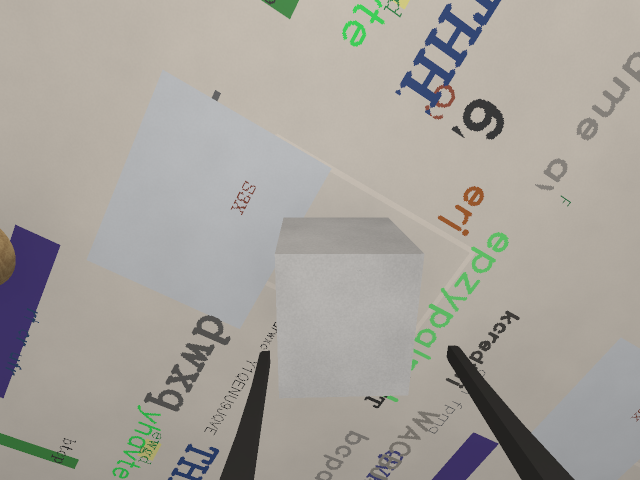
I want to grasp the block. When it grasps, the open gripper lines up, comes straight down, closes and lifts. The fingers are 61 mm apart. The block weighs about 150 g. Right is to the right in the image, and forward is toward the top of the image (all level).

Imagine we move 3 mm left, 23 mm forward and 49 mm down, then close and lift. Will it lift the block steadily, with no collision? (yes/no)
yes

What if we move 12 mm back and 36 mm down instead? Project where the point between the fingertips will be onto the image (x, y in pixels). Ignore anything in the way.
(345, 326)

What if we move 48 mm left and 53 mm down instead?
(243, 287)

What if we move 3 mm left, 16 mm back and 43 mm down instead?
(337, 326)

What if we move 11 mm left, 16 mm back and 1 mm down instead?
(328, 390)
